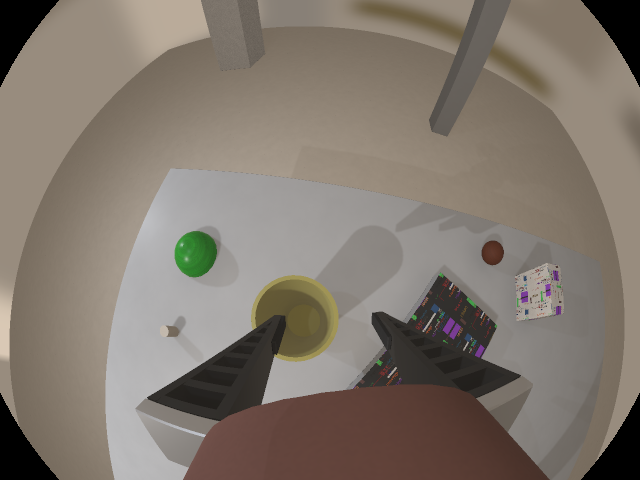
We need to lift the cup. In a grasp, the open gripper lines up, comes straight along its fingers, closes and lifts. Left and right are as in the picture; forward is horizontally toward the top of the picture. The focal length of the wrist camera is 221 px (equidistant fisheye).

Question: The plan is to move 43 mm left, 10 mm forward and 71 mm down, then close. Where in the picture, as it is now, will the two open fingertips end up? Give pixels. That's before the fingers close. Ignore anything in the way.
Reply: (252, 309) and (306, 310)

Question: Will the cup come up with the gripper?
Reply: Yes
